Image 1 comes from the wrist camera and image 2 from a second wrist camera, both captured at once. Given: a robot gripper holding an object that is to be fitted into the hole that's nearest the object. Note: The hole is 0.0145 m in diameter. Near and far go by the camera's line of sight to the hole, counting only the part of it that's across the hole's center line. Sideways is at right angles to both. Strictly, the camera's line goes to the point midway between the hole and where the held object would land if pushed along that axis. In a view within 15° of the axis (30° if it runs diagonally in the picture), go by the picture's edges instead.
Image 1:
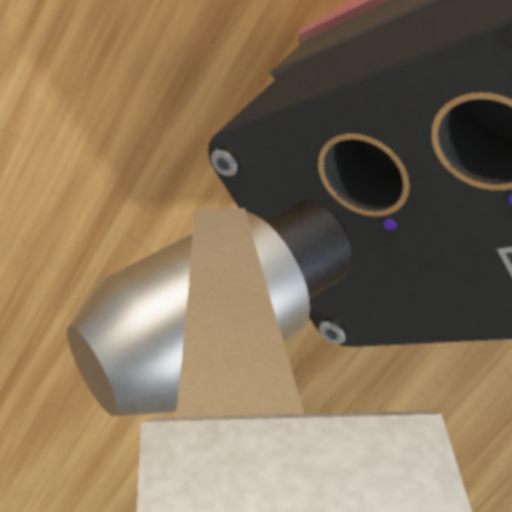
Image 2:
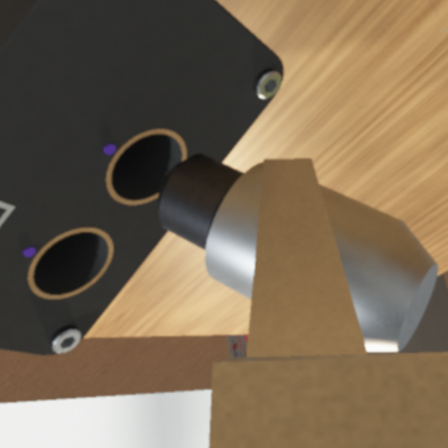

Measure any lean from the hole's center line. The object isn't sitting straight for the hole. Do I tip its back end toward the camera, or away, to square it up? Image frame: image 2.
Toward

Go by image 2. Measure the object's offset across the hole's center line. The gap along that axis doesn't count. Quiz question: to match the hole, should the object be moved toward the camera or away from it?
Away from it

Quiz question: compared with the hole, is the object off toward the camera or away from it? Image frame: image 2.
Toward it

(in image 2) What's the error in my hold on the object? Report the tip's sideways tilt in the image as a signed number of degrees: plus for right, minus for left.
-18°

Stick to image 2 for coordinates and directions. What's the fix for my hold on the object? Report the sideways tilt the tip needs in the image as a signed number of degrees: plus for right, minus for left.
18°
